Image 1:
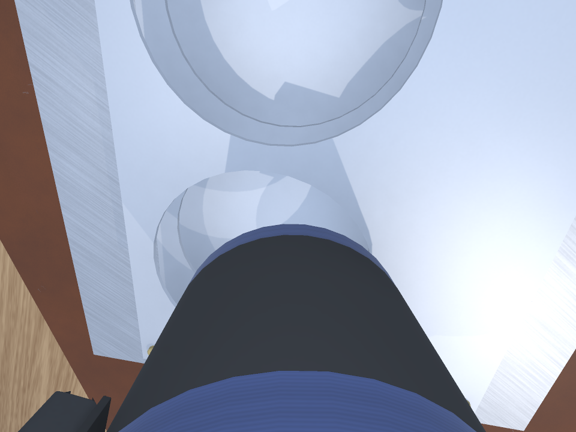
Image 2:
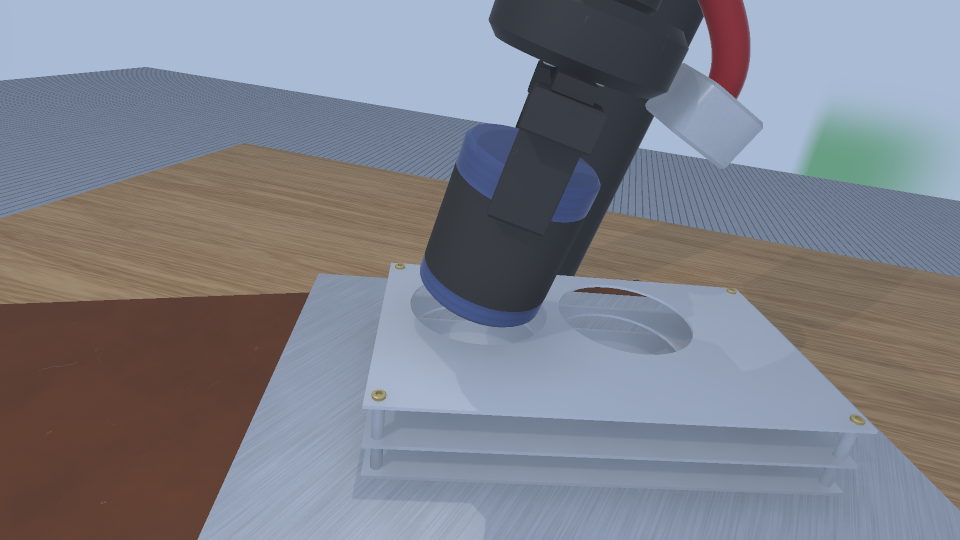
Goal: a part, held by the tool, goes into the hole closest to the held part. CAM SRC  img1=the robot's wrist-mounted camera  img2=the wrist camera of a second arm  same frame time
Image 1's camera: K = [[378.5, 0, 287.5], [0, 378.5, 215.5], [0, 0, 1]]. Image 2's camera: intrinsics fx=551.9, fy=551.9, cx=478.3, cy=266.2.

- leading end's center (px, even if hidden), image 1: [291, 325]
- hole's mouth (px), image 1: [260, 274]
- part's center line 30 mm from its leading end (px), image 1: [292, 408]
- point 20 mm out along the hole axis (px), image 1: [245, 319]
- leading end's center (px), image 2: [479, 287]
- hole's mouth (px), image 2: [479, 306]
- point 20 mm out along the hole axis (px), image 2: [483, 271]
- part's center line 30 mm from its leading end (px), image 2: [501, 235]
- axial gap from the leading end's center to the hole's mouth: 17.0 mm
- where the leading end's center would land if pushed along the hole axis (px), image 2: [475, 318]
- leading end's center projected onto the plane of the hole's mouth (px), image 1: [297, 287]

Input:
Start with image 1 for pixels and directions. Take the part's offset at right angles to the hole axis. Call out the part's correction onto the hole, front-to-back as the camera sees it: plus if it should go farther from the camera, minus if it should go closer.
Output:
-1.0 mm

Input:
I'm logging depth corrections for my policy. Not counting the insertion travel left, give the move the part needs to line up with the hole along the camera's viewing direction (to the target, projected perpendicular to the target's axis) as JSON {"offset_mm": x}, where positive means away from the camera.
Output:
{"offset_mm": -1.0}

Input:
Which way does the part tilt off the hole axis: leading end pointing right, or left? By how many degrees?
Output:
left, 5 degrees

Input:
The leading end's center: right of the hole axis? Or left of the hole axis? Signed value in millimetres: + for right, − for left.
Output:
12.5

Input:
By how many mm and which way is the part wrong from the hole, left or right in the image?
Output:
12.5 mm right

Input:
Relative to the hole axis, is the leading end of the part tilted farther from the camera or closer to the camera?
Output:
farther

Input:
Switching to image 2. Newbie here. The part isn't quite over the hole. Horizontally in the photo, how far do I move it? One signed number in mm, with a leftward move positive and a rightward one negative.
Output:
-1.0 mm

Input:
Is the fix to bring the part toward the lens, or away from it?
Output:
Away from the lens, 12.5 mm.

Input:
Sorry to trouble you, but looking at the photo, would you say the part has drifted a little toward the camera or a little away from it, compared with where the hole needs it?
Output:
toward
